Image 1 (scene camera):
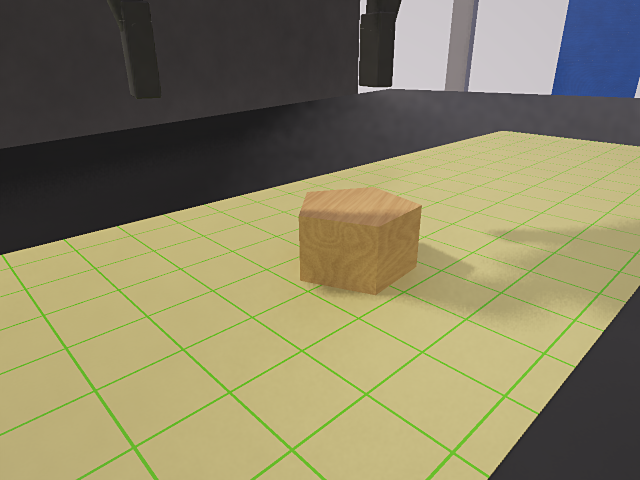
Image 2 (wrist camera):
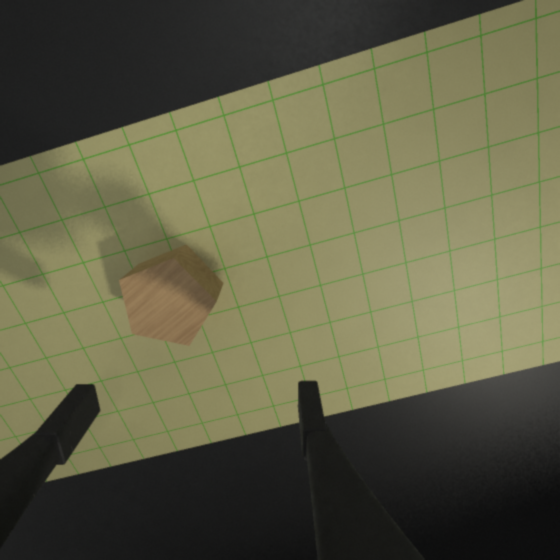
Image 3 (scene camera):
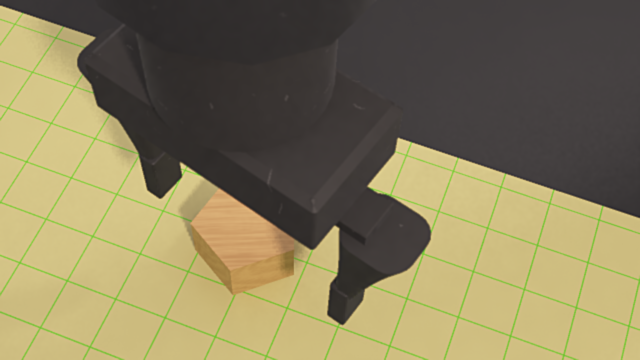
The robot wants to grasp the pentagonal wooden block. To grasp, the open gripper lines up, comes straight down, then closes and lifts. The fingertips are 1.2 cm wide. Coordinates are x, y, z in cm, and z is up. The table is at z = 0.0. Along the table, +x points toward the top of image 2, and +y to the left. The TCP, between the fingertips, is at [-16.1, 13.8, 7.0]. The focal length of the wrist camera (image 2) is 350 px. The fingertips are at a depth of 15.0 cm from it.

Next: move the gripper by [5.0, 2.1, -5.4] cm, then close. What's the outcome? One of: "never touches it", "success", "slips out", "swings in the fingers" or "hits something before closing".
slips out

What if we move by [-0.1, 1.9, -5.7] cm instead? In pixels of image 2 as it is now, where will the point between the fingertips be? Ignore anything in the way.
[184, 333]

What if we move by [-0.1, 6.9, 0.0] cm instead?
[36, 399]
